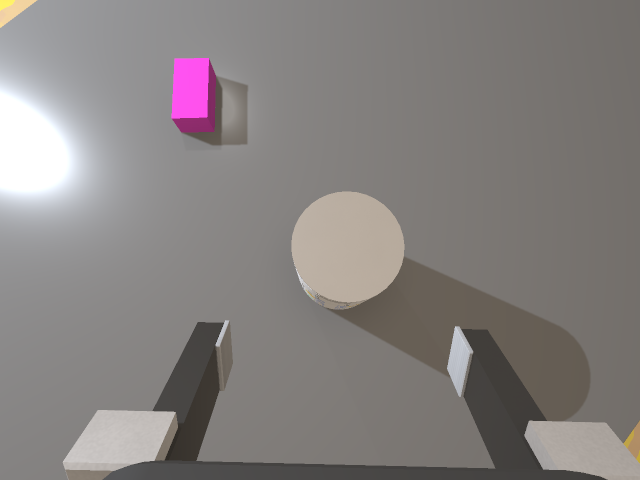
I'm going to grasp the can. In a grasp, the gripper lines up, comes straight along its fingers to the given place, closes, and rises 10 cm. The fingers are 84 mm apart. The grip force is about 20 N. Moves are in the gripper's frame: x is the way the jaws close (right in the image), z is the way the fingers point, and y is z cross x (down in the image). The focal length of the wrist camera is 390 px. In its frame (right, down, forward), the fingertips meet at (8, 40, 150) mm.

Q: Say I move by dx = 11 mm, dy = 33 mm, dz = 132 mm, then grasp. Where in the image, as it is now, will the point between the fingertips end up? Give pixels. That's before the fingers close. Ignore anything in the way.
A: (346, 268)

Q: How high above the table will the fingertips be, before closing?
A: 77 mm

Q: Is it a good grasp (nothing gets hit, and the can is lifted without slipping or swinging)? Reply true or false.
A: true

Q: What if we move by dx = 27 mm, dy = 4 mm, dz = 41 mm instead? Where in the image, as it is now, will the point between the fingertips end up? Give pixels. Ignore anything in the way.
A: (393, 300)

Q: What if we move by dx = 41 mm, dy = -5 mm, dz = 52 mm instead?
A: (418, 272)

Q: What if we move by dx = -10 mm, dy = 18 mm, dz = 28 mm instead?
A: (315, 337)

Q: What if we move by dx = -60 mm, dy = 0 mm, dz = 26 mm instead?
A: (203, 304)

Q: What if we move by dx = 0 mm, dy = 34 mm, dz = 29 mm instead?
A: (335, 364)

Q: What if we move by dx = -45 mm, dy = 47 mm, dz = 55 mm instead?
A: (251, 349)

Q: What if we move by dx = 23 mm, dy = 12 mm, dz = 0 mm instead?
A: (397, 370)
